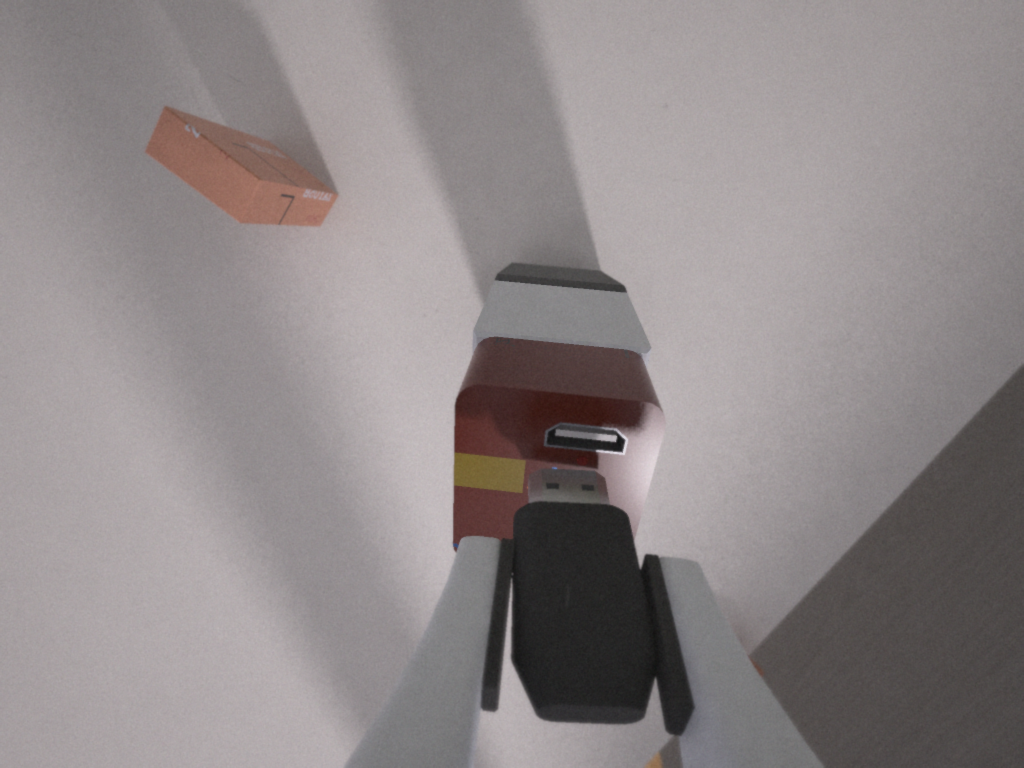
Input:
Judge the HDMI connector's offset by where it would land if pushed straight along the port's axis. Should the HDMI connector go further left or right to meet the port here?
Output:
right
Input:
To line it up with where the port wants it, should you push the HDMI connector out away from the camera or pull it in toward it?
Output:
Pull in
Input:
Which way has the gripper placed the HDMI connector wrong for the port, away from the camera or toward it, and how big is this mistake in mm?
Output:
Away from the camera, 6.1 mm.
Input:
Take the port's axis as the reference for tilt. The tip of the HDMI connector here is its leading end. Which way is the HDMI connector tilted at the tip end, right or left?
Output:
Left
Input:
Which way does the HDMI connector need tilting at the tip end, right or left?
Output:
Right
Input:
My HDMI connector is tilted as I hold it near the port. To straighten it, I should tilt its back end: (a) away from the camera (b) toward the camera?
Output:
b
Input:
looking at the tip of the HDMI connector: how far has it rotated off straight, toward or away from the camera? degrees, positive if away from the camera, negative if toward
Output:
-9°
